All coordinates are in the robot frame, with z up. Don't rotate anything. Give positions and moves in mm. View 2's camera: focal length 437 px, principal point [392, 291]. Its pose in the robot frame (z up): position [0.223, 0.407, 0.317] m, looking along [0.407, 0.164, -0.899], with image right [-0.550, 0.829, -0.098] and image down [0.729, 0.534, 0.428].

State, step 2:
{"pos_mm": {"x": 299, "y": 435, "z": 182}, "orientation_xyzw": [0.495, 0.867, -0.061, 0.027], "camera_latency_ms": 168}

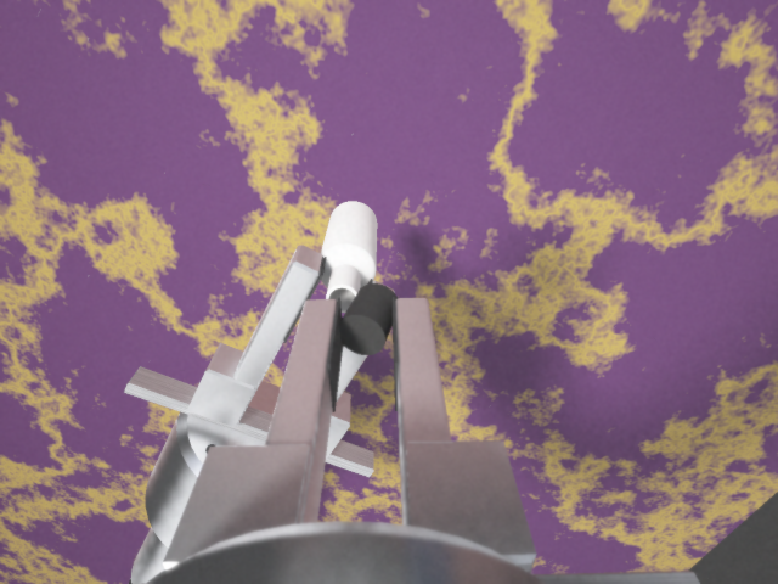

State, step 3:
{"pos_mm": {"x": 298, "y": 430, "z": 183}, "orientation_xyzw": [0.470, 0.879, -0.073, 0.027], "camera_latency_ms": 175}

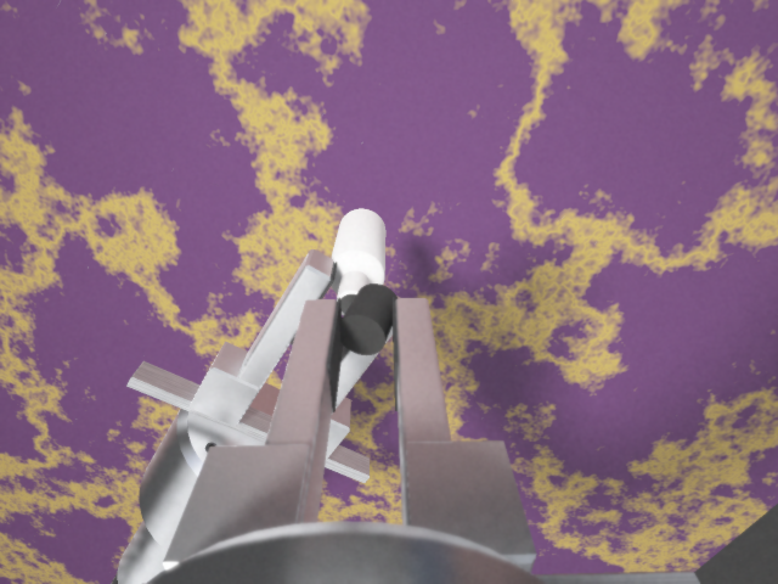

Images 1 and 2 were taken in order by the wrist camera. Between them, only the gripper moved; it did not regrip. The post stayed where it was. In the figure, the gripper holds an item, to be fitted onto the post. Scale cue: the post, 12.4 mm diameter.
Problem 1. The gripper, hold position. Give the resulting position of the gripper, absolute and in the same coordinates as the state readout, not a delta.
{"x": 298, "y": 430, "z": 183}

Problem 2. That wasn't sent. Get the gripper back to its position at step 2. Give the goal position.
{"x": 299, "y": 435, "z": 182}
